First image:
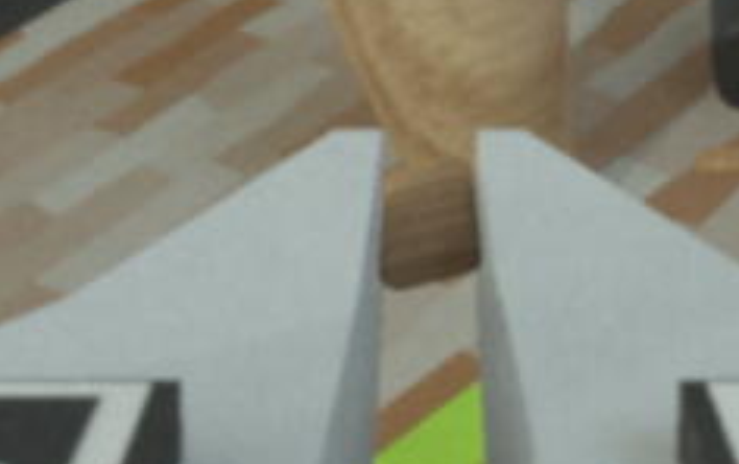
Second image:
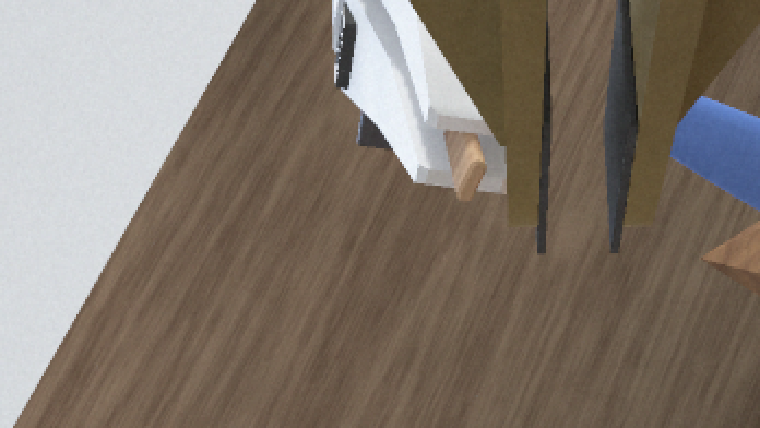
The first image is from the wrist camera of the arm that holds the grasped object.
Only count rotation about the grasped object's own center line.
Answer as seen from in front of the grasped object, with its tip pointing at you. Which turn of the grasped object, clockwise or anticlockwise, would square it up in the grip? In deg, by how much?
anticlockwise, 13.9 degrees
